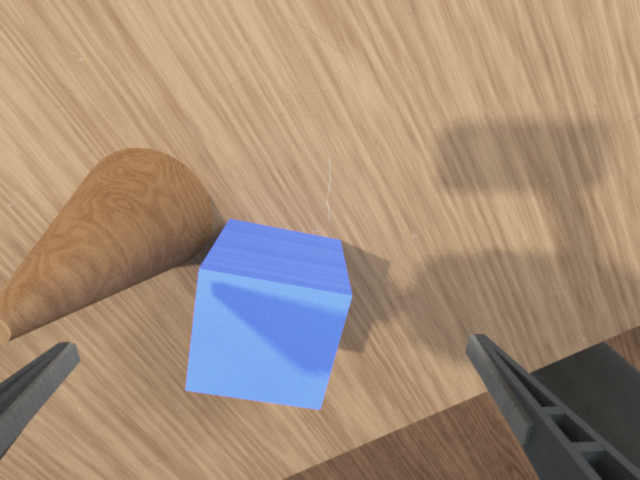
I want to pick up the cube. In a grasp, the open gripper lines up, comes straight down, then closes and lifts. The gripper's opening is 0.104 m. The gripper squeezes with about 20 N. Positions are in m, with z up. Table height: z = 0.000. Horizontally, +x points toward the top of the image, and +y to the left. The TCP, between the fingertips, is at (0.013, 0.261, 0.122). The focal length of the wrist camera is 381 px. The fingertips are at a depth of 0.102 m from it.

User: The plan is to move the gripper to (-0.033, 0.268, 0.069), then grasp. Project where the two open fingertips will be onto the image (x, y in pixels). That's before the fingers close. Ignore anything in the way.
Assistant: (152, 361) and (389, 356)

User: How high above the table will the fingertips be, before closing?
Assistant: 0.069 m

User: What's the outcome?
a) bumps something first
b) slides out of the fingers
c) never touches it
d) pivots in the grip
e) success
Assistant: c

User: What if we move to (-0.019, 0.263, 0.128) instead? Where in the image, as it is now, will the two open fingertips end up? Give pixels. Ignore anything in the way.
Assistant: (84, 458) and (452, 448)

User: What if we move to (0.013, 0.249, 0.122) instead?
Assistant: (122, 350) and (507, 342)

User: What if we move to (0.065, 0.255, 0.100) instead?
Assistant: (98, 139) and (482, 137)
